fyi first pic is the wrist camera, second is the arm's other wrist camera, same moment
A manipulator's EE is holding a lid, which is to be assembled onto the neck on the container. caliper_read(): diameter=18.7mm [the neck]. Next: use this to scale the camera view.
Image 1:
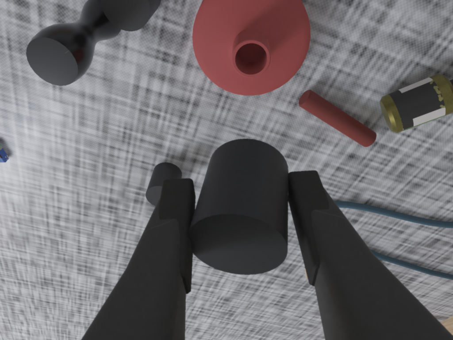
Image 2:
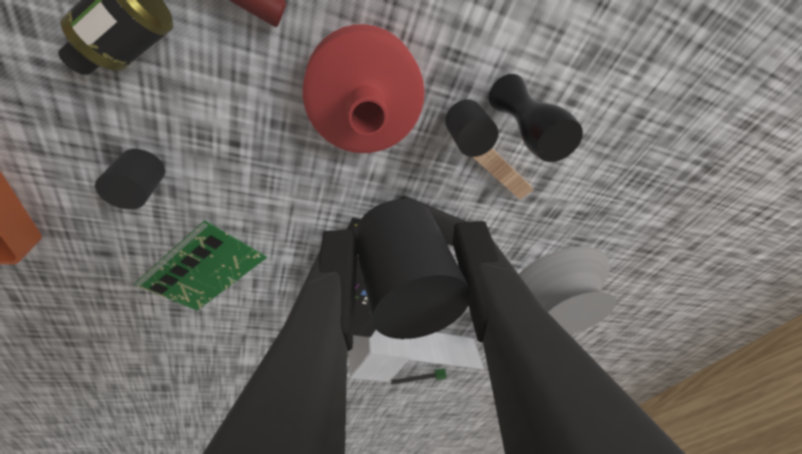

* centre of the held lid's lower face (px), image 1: (248, 170)
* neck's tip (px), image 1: (251, 59)
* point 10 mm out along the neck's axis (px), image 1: (251, 68)
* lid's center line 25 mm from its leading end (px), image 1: (237, 240)
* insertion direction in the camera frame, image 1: [0.05, -0.66, 0.75]
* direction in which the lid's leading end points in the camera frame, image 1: [0.15, -0.66, 0.74]
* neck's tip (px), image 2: (368, 117)
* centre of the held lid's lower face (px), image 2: (394, 231)
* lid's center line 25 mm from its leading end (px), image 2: (420, 303)
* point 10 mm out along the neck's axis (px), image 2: (369, 126)
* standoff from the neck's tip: 79.9 mm
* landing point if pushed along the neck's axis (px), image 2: (371, 116)
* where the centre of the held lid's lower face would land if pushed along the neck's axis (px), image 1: (247, 60)
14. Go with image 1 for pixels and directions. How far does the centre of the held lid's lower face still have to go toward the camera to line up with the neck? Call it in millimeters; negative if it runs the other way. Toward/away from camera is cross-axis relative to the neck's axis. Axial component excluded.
0.6
